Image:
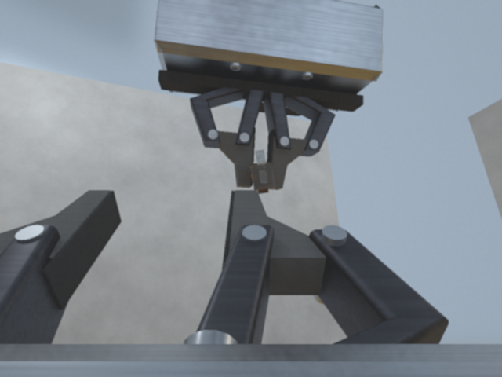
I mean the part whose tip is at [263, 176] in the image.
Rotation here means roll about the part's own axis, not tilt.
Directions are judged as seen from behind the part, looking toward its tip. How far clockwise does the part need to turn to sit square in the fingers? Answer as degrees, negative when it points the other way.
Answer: -13

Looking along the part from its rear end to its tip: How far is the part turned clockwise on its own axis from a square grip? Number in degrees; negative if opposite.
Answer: 13
